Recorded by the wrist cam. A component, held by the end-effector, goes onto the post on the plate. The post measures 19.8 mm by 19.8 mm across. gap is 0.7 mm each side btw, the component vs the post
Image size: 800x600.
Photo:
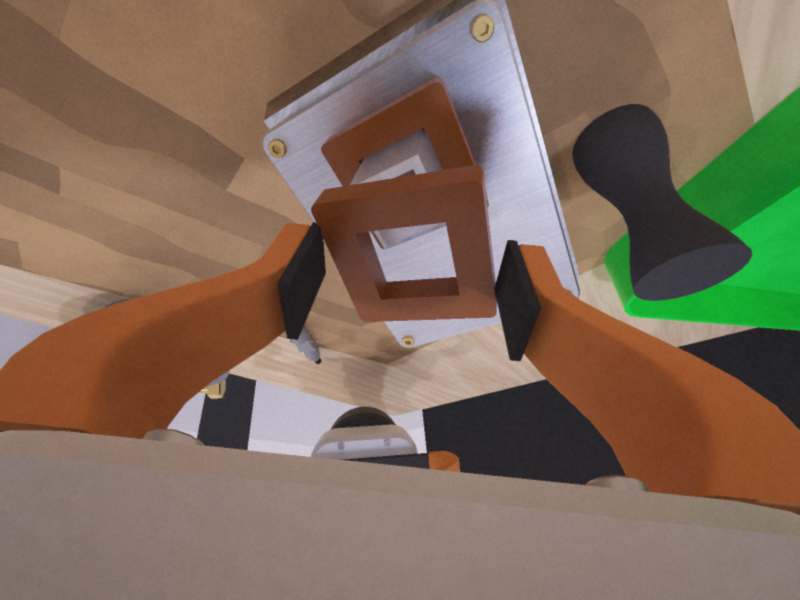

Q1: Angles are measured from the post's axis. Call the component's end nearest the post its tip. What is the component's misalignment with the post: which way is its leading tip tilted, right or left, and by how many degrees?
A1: Right, 4 degrees
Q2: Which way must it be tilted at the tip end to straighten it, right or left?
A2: left
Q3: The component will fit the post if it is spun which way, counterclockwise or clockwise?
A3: counterclockwise
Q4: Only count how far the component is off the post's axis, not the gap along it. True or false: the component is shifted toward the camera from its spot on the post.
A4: False
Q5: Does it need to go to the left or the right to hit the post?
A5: left
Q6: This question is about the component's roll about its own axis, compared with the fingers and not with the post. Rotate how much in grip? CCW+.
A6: -18°
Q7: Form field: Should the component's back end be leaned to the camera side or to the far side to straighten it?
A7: The back end should be leaned 5° to the camera side.
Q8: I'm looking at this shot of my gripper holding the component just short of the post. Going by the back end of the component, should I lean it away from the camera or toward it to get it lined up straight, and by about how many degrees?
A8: Toward the camera, 5°
